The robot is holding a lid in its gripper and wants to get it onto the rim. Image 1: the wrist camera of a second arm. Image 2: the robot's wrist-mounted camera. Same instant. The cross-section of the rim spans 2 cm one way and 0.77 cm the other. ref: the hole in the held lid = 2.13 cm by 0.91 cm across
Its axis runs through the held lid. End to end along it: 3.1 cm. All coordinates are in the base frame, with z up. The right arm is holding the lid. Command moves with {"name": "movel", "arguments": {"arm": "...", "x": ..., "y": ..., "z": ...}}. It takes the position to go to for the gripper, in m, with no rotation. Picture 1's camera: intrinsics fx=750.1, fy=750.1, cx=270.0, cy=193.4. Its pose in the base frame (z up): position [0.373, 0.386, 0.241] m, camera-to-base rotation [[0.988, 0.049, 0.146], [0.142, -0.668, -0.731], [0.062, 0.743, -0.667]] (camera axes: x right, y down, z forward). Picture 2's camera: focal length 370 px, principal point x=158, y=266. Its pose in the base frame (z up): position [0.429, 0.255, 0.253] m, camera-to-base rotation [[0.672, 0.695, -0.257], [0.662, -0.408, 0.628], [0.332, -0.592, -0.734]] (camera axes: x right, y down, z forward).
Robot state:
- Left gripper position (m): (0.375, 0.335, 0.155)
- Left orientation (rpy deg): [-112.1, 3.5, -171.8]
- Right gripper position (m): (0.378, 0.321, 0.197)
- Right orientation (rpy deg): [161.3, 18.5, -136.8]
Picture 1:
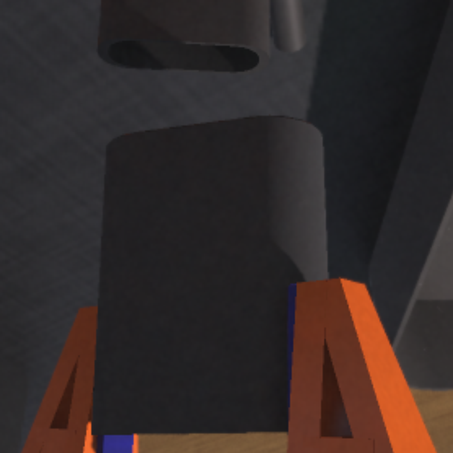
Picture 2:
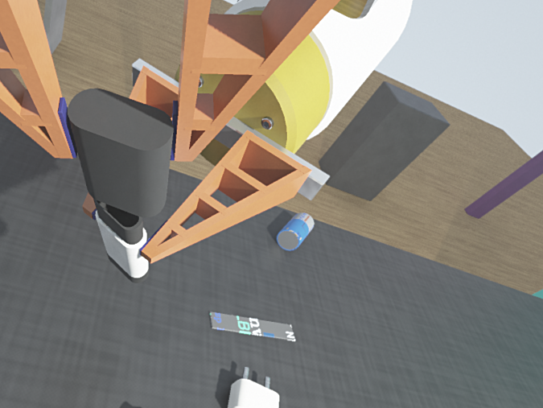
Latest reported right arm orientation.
[161.3, 18.5, -136.8]
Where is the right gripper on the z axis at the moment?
0.197 m
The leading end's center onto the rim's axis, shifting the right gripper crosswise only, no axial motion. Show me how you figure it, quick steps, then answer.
Now at (0.378, 0.321, 0.197)
Move by (-0.004, -0.002, -0.001)
x: 0.378 - 0.004 = 0.374
y: 0.321 - 0.002 = 0.319
z: 0.197 - 0.001 = 0.196
Answer: {"name": "movel", "arguments": {"arm": "right", "x": 0.374, "y": 0.319, "z": 0.196}}
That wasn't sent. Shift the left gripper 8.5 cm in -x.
{"name": "movel", "arguments": {"arm": "left", "x": 0.290, "y": 0.335, "z": 0.155}}
